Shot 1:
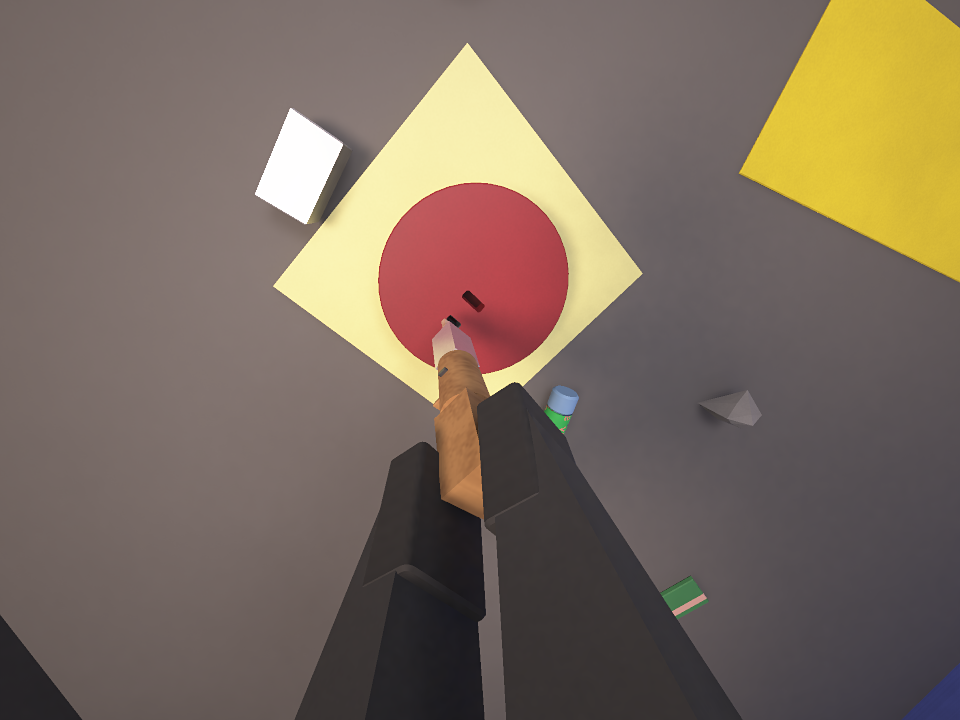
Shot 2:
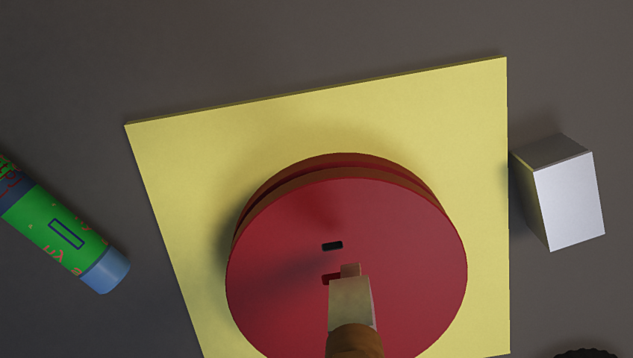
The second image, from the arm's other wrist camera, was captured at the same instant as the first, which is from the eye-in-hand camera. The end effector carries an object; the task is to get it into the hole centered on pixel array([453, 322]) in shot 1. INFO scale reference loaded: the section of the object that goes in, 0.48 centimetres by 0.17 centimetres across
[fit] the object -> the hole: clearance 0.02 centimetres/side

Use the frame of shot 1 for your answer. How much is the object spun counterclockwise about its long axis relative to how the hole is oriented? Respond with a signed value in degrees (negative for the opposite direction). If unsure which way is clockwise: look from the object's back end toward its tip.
2
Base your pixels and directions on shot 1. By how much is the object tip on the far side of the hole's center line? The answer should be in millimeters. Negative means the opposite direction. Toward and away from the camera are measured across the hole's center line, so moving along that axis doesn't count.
-3
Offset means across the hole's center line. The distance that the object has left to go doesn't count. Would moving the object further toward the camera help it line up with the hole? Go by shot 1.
No
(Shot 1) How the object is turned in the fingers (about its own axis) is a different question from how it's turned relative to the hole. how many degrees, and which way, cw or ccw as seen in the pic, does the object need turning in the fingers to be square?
9° cw
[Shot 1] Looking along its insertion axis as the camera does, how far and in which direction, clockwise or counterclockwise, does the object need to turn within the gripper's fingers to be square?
It needs to turn 9° clockwise in the fingers.
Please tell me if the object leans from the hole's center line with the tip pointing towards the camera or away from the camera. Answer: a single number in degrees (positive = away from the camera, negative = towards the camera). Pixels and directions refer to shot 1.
-5
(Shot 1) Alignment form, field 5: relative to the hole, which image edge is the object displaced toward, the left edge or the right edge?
Left edge
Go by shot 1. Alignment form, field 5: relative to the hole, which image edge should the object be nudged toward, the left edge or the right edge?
Right edge
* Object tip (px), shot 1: (448, 324)
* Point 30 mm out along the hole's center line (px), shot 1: (462, 354)
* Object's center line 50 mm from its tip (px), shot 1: (469, 421)
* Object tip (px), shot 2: (350, 266)
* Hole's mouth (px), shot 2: (332, 246)
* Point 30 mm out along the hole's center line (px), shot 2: (342, 323)
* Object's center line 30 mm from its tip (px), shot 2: (354, 352)
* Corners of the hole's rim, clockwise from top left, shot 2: (321, 244), (341, 241), (342, 247), (323, 251)
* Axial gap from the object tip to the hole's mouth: 10 mm
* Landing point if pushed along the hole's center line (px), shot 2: (346, 244)
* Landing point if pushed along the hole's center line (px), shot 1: (446, 315)
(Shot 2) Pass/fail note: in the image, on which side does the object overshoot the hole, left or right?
Right
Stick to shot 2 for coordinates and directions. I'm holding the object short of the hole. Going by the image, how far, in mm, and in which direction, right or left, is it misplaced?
4 mm, right
